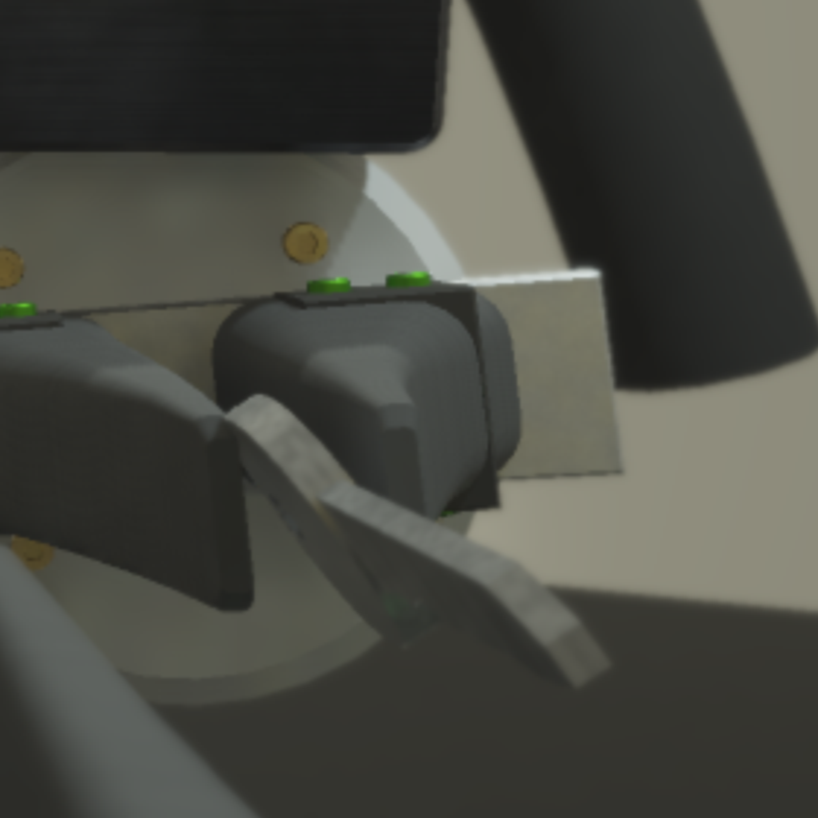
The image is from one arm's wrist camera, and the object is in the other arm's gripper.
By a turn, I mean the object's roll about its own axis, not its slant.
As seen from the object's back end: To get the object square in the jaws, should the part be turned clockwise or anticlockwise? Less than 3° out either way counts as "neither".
anticlockwise
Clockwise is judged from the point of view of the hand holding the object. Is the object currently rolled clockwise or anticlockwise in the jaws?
clockwise
